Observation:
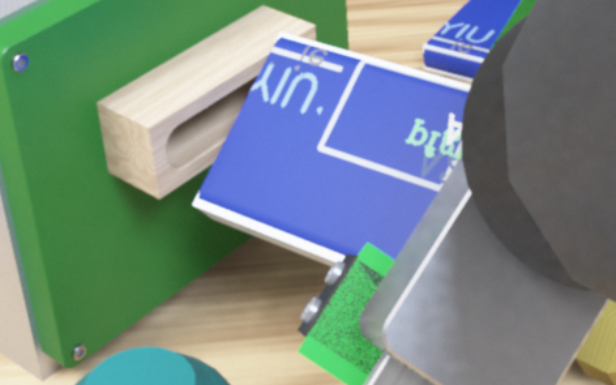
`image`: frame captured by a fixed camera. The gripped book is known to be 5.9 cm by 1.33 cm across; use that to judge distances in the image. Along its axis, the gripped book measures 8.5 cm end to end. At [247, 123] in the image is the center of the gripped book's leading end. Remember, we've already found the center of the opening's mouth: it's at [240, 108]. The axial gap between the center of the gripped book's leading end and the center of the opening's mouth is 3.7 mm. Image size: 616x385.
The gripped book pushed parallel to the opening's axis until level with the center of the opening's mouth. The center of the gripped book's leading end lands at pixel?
[238, 119]
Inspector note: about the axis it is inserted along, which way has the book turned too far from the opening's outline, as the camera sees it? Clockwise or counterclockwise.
counterclockwise
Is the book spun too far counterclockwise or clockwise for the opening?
Counterclockwise
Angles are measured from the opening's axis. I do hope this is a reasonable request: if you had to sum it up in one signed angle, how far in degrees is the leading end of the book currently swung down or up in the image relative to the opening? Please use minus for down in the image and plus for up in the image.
-5°
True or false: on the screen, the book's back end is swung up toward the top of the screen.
True
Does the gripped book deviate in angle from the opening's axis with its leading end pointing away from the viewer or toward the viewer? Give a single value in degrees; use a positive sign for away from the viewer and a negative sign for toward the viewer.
0
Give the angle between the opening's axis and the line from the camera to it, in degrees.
52
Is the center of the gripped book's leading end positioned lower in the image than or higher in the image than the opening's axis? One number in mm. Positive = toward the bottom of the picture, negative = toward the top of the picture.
+3.1
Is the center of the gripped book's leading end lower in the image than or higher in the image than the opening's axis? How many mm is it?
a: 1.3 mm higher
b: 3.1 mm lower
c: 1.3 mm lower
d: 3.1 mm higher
b
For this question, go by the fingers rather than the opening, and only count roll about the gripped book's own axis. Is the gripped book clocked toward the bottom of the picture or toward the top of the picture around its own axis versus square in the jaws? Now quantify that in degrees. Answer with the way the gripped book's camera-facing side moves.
0 deg
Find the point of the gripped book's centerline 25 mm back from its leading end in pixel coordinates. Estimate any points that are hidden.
[312, 145]
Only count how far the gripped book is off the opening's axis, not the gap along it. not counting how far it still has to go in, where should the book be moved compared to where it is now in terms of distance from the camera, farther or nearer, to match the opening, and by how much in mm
nearer, 1.3 mm
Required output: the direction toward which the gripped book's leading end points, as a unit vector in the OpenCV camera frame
[-0.77, -0.23, 0.59]
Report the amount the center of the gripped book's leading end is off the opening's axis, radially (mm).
3.3
